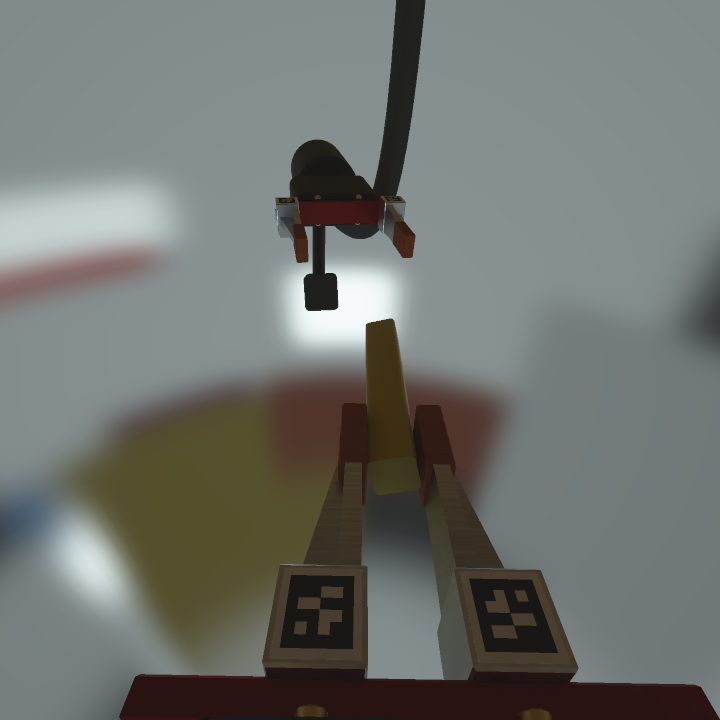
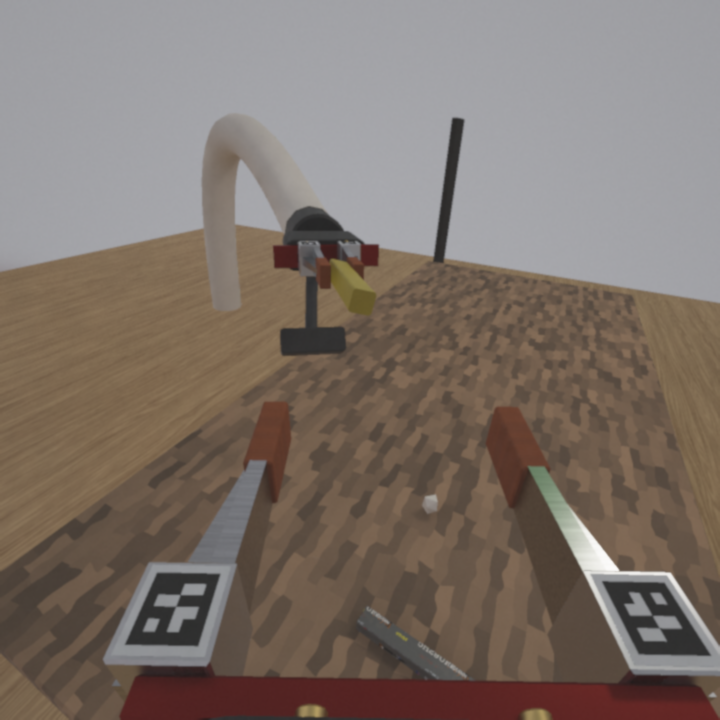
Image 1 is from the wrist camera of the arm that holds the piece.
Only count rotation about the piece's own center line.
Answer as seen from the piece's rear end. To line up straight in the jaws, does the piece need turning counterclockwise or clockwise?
Clockwise
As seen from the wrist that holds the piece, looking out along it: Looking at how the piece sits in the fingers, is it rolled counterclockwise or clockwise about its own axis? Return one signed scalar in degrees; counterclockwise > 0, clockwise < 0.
14
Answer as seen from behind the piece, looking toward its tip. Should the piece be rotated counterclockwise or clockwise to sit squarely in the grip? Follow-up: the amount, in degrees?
14 deg clockwise
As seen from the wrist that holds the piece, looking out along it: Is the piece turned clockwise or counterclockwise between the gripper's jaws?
Counterclockwise
